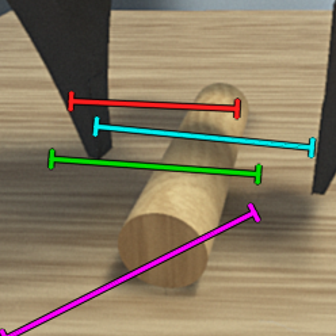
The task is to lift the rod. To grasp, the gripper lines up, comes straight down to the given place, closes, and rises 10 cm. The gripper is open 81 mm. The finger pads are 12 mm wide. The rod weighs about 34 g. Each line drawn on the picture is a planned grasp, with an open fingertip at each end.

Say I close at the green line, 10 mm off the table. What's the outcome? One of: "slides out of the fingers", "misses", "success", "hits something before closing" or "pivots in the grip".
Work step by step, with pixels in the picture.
Open fingertips: (51, 159) and (258, 174)
Way in: clear.
The fingers overlap it by 16 mm from their tips.
Width at the pads: 25 mm
Once gripped, the pads press on it head-on.
Weight: about 34 g
Center of mass: (199, 162), 1 mm horizontally from the middle of where it's gripped
The pads can hold that.
Answer: success
